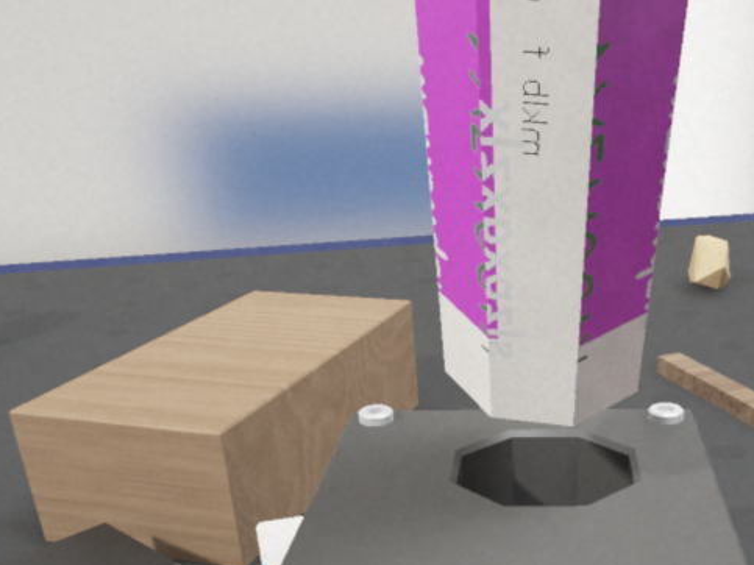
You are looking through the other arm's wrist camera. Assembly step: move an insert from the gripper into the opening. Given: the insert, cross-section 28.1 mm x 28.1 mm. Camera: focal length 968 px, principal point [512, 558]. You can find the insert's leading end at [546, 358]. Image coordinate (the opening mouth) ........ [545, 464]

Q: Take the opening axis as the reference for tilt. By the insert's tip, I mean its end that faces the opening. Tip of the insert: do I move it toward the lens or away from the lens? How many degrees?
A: Toward the lens, 24°
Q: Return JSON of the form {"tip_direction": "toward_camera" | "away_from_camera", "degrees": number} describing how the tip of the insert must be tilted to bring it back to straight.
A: {"tip_direction": "toward_camera", "degrees": 24}
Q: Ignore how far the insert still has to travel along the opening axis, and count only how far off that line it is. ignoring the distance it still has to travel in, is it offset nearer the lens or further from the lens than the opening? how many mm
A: nearer the lens, 5.3 mm
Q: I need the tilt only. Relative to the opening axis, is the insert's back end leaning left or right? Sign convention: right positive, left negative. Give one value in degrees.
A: 1
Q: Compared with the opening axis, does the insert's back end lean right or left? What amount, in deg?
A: Right, 1°
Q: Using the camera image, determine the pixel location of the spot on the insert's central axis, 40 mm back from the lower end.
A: [553, 96]
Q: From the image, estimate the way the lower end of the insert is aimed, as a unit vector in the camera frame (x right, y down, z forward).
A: [0.01, 0.59, 0.81]
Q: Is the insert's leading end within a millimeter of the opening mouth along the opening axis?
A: No
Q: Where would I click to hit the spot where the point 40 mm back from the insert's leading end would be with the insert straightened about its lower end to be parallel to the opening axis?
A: [545, 56]
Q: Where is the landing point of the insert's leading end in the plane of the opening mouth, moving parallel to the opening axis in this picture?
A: [546, 478]
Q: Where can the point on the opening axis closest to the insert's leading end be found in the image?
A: [545, 347]
